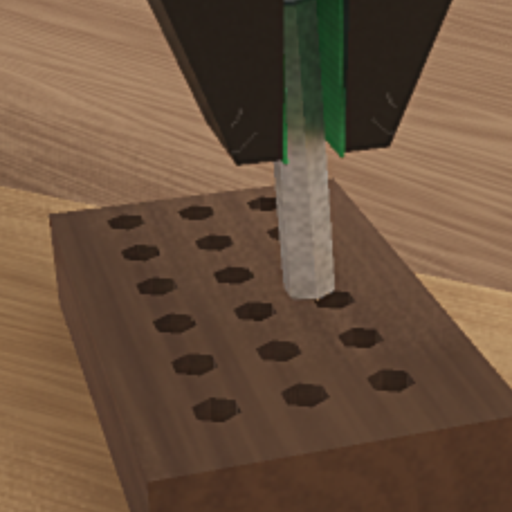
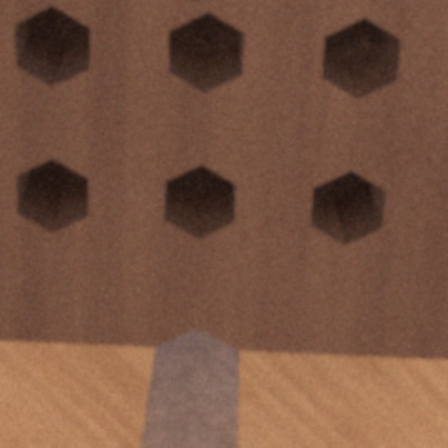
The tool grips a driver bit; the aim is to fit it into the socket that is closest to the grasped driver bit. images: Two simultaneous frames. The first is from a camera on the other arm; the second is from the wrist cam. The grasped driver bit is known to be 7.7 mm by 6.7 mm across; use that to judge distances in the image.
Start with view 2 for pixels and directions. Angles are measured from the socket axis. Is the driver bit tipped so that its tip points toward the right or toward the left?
Its tip points toward the right.
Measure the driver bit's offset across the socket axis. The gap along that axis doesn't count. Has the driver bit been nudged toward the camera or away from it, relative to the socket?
Away from it
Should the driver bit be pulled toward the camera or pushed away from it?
pulled
